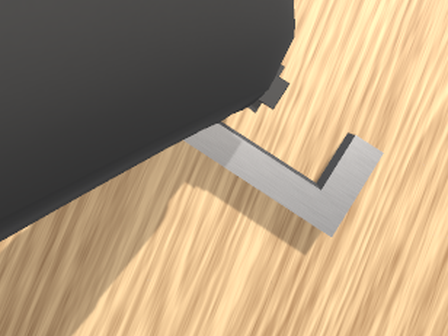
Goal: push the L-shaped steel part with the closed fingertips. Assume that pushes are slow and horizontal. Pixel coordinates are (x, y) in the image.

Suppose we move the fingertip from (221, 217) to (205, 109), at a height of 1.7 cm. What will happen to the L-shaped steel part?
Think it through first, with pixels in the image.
In the image, it goes mostly up.
The center of mass is at (285, 169).
The push's line passes left of the center of mass.
Pushing up, left of the center of mass, turns it clockwise.
Answer: It slides, and turns clockwise by about 20° (seen from above).
